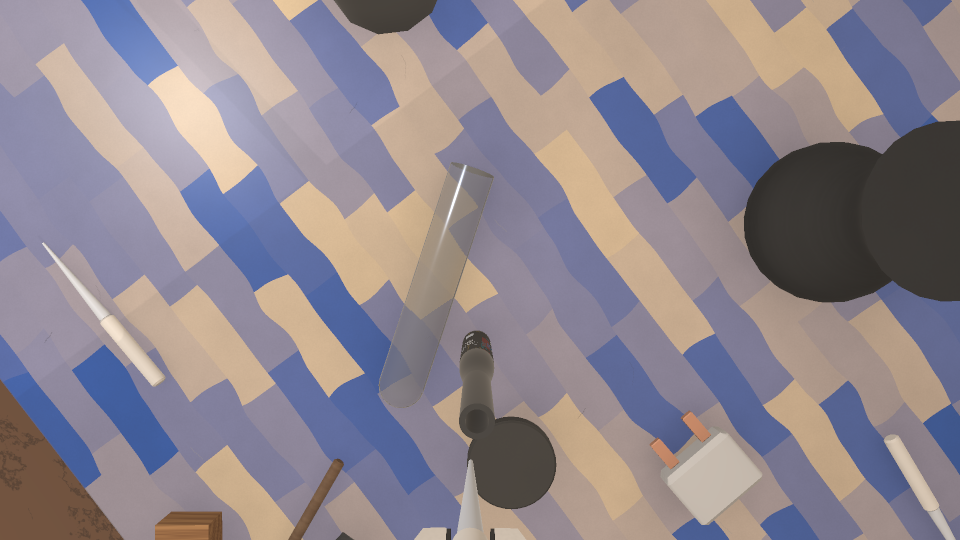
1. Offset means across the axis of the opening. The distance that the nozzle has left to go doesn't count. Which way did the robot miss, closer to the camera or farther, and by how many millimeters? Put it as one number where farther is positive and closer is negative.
+11.4 mm

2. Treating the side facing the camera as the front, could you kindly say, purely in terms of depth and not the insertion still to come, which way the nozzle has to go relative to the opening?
Toward the front

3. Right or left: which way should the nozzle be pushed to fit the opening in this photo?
It should be pushed to the right.

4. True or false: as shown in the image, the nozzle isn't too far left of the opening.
False
